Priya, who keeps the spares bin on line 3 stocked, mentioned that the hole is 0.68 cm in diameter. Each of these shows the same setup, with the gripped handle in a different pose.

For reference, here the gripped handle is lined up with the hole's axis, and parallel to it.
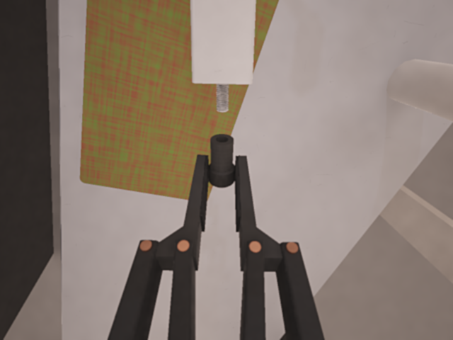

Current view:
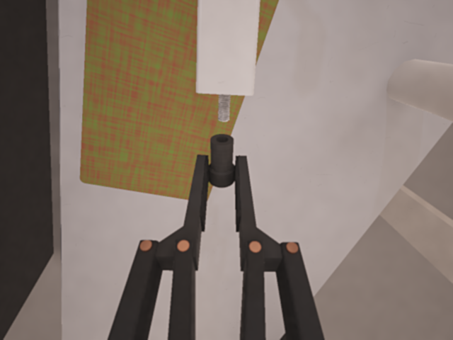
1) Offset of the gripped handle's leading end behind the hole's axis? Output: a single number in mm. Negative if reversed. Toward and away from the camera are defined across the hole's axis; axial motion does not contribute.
1.0

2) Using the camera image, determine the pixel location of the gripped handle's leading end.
(223, 119)

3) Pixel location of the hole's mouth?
(222, 139)

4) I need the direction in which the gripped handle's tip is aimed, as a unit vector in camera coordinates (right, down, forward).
[-0.05, 0.83, 0.55]

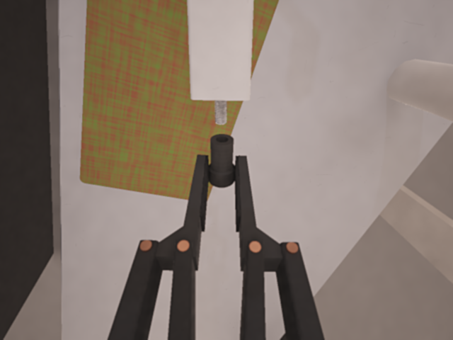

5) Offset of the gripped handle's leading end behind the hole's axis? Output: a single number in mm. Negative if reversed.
-1.8

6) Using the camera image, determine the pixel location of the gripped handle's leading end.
(220, 122)

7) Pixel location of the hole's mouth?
(222, 139)

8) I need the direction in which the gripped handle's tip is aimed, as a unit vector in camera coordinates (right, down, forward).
[-0.02, 0.79, 0.62]

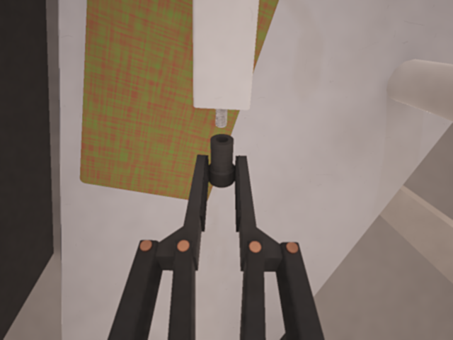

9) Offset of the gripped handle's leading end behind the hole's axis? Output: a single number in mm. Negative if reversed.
2.5

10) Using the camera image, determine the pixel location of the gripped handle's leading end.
(221, 124)

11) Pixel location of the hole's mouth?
(222, 139)

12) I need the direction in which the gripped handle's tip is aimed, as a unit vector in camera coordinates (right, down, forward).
[-0.05, 0.72, 0.69]
